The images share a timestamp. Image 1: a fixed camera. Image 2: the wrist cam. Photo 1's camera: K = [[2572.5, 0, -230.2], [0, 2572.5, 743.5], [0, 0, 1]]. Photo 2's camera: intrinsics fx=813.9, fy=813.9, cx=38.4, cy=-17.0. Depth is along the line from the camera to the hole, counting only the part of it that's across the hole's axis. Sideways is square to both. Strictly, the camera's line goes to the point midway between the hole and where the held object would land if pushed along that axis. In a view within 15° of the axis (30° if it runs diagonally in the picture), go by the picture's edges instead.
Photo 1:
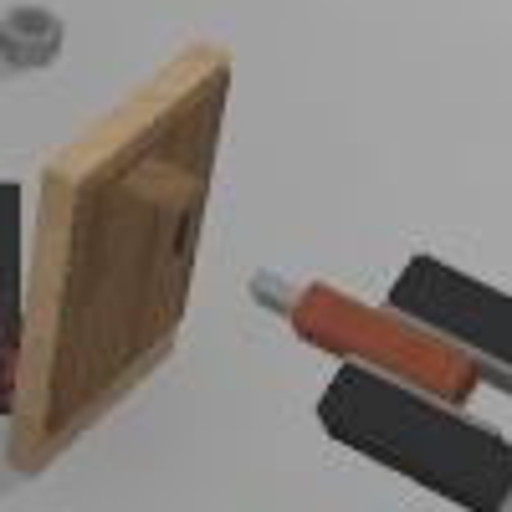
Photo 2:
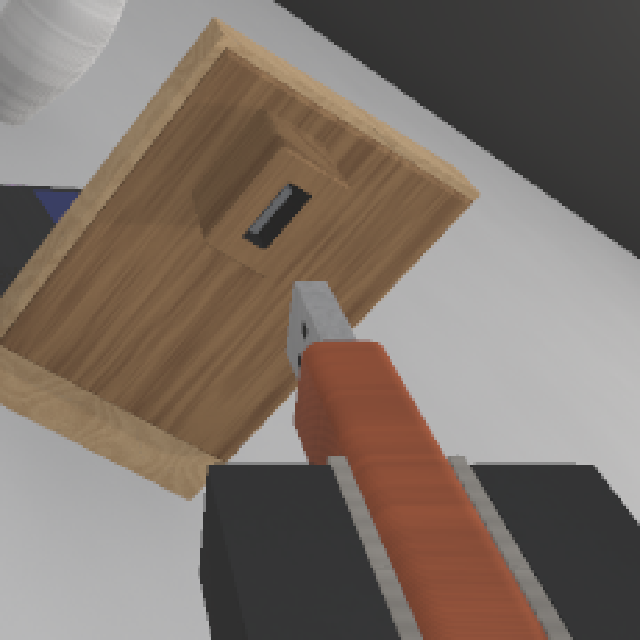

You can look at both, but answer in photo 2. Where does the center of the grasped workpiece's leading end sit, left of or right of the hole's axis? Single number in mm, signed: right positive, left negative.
-1.8

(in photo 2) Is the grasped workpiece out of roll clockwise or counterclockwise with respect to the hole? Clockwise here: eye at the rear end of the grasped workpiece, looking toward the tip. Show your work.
Across its tip, its midline runs from (289, 316) to (321, 315)
Matched to the hole, that would run from (292, 309) to (318, 323)
So it's rolled about 32° counterclockwise
So: counterclockwise

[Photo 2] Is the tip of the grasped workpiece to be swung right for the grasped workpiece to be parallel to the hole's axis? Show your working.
Tip at (305, 316)
30 mm back along its center line: (400, 521)
If it were straight, that would be at (390, 522)
The difference has a component of 10.4 px right
At about 9.92 px/mm, that's 10.4 / 9.92 = 1.0 mm
Its rear end leans asin(1.0 / 30) = 2° that way, so its tip points left
So: yes
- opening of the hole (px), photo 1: (180, 234)
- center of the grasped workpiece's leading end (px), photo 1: (257, 285)
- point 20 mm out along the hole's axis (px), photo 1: (257, 276)
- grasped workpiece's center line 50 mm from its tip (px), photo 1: (463, 387)
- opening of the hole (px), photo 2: (276, 216)
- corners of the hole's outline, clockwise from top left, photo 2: (288, 181), (312, 195), (265, 250), (241, 236)
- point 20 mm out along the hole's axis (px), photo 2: (313, 302)
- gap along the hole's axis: 20.5 mm
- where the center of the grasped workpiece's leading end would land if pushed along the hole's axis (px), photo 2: (268, 226)
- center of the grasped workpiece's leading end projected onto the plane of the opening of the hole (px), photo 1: (179, 242)

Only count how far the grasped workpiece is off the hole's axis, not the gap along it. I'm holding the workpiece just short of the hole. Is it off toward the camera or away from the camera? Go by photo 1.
It's off away from the camera.

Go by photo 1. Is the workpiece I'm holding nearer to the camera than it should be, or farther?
It's farther than it should be.
